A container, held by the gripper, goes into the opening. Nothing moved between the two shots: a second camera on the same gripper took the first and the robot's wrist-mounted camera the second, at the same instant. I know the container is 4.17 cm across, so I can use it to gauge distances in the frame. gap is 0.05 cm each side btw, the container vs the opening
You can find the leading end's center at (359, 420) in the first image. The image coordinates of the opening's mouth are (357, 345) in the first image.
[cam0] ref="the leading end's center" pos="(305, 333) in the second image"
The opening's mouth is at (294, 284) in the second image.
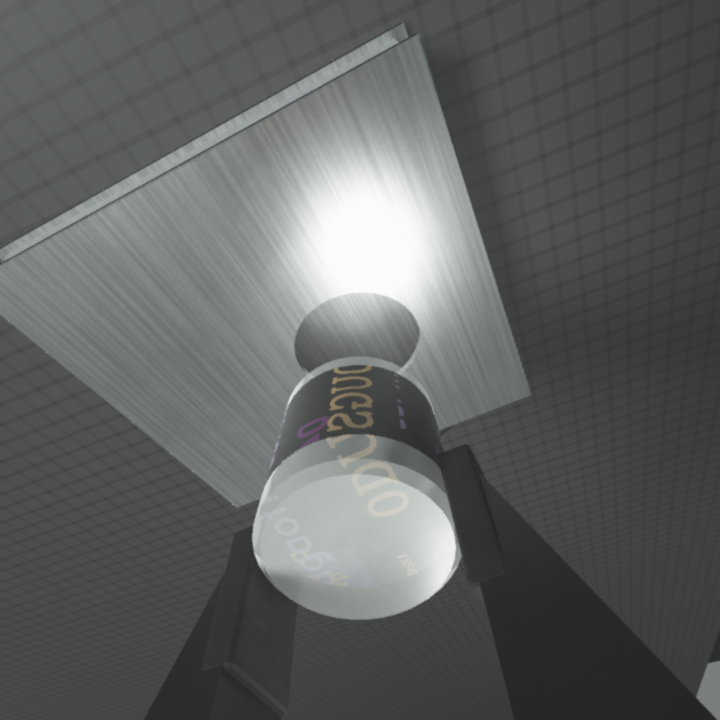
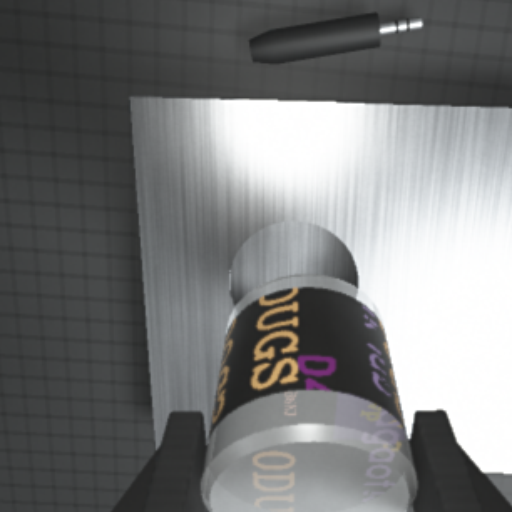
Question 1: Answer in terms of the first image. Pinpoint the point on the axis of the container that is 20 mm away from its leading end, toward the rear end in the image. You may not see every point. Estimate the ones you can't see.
(359, 463)

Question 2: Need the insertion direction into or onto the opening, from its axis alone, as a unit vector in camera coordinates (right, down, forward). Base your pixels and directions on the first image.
[-0.12, -0.65, 0.75]

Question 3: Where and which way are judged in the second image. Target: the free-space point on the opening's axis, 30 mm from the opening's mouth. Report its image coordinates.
(295, 320)

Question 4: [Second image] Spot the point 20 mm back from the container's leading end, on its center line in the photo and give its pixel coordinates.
(307, 390)

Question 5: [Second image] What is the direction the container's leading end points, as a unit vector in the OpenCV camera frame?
[-0.01, -0.58, 0.81]

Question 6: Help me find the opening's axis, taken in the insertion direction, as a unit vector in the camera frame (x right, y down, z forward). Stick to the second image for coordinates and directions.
[-0.03, -0.31, 0.95]

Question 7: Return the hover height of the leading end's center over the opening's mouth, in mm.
34.2

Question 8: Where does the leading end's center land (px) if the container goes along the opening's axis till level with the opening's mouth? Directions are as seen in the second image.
(302, 290)

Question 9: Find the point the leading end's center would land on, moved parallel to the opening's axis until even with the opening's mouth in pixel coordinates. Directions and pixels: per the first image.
(347, 345)

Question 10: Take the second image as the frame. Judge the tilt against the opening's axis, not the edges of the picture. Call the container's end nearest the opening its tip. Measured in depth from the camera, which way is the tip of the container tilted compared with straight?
Toward the camera

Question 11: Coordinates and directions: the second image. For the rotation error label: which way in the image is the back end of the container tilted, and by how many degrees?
Left, 2°

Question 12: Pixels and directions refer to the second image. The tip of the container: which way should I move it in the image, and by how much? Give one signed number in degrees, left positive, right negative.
2°

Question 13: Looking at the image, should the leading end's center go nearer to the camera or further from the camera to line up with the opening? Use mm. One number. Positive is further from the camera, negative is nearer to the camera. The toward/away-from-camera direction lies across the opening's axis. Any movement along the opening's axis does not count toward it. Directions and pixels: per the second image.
-2.2

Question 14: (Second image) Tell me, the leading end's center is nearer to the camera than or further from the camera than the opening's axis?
Further

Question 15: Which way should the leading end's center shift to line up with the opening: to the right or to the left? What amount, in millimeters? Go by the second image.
2.7 mm left

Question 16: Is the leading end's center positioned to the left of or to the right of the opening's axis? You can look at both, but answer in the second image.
Right
